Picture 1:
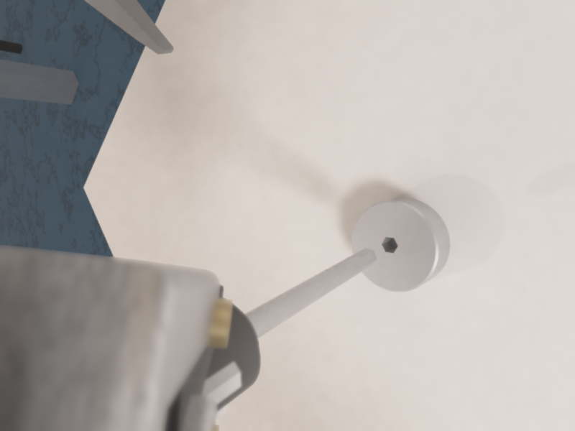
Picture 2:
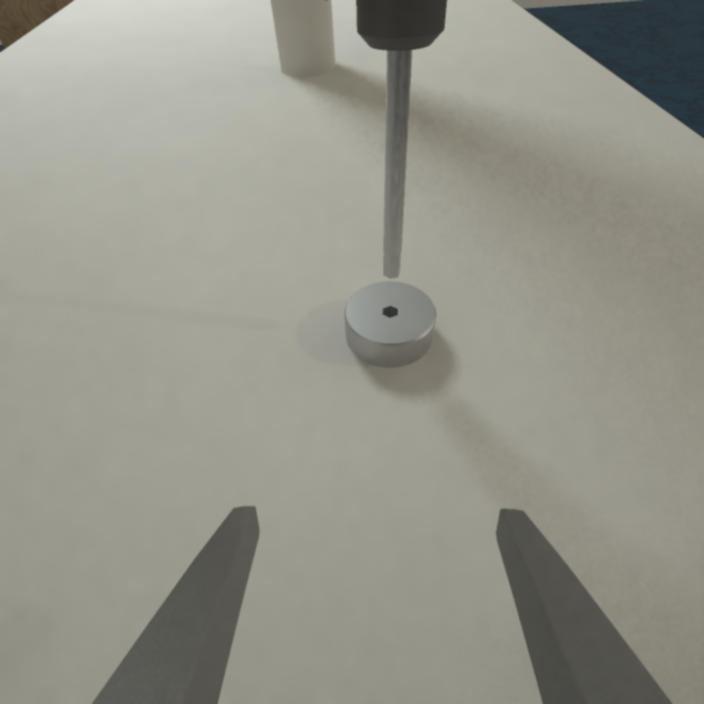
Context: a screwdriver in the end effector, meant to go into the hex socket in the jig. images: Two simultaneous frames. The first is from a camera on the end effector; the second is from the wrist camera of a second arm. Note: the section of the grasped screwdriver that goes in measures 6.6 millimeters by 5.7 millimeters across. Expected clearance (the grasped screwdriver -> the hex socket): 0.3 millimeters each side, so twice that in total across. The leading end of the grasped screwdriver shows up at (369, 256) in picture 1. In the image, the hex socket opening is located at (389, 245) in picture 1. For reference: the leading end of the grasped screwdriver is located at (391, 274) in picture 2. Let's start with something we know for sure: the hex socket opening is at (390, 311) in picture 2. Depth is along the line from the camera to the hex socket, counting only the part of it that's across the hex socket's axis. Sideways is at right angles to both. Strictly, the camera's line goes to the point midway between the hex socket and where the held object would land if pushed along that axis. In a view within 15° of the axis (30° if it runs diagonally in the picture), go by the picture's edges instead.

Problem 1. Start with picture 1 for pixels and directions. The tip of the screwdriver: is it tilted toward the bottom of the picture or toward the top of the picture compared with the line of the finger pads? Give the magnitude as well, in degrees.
3 deg up
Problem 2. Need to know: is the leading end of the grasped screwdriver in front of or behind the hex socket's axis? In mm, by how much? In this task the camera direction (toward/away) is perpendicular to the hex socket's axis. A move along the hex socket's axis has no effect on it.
0 mm
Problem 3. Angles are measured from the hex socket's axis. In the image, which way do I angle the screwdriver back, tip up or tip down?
Tip down
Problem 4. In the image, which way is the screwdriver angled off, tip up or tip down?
Tip up
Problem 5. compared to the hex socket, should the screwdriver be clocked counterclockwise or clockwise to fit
counterclockwise
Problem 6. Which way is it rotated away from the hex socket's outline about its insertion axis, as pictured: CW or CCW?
CW
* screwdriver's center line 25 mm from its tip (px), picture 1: (334, 276)
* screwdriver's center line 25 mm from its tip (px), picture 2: (393, 211)
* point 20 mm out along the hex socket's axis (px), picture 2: (391, 272)
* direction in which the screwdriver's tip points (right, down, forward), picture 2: [0.03, 0.70, 0.71]
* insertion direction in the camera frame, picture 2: [0.04, 0.64, 0.77]
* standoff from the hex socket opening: 18 mm
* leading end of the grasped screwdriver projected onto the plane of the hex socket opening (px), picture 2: (390, 309)
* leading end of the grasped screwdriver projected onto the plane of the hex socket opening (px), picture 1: (391, 247)
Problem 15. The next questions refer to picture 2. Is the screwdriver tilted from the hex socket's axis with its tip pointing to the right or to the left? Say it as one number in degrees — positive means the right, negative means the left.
0
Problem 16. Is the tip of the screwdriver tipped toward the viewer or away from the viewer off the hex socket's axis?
toward
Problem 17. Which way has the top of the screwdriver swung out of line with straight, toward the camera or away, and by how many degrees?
Away from the camera, 5°
